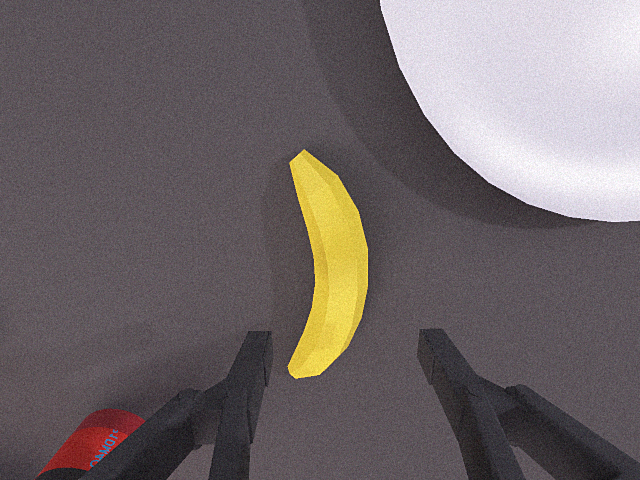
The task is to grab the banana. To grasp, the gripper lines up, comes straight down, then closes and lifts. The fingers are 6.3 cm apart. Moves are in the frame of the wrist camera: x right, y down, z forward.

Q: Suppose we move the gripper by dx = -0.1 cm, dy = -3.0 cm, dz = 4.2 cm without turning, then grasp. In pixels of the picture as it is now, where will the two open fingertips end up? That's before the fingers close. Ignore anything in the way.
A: (281, 267) and (393, 265)

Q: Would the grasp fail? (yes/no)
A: no

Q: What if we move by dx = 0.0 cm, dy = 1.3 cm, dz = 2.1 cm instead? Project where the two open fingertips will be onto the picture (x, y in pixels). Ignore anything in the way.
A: (278, 358) and (405, 356)
